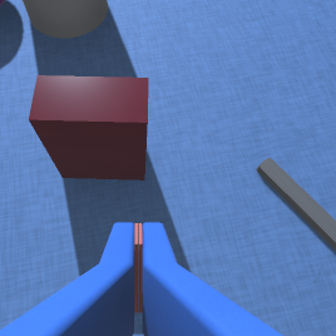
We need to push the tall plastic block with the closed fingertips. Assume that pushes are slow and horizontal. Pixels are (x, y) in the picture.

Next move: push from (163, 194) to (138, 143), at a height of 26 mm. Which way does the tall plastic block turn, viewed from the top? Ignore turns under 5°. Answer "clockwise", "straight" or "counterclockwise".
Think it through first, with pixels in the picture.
In the picture, it goes mostly up.
The center of mass is at (98, 135). Projected to the push's height, it's at (101, 147).
The push's line passes right of the center of mass.
Pushing up, right of the center of mass, turns it counterclockwise.
Answer: counterclockwise
